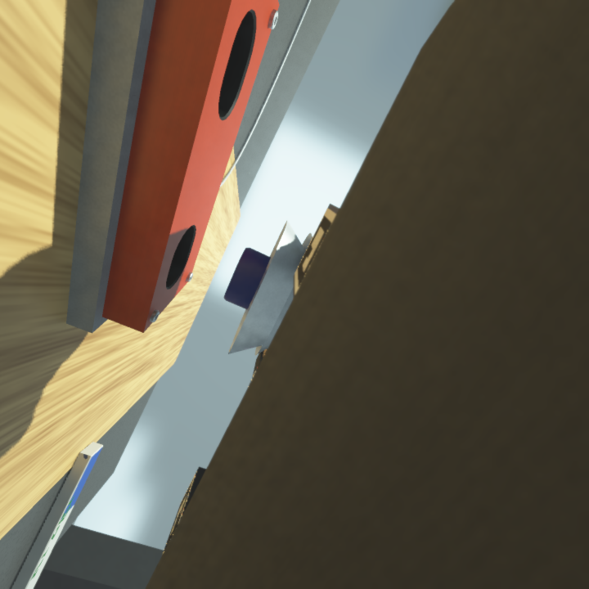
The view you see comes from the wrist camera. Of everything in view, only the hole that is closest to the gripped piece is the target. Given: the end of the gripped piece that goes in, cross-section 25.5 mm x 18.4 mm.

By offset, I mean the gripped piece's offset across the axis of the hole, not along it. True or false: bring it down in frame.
True

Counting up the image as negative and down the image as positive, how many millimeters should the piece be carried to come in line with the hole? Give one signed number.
+3.2 mm
